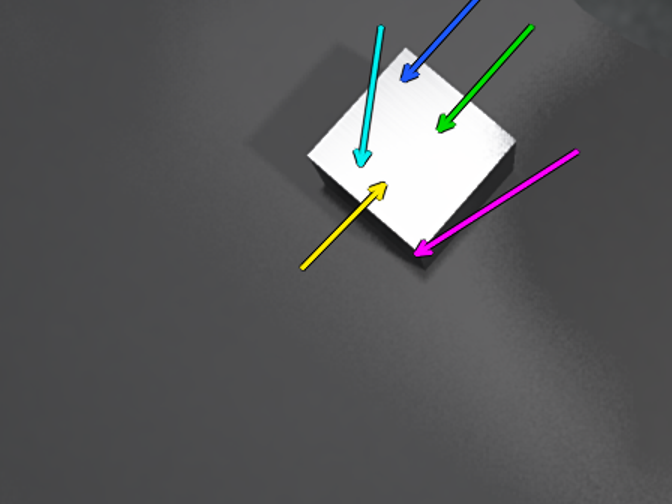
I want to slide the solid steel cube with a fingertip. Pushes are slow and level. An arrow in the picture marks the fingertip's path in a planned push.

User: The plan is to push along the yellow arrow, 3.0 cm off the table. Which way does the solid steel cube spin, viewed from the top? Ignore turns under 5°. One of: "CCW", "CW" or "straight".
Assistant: straight
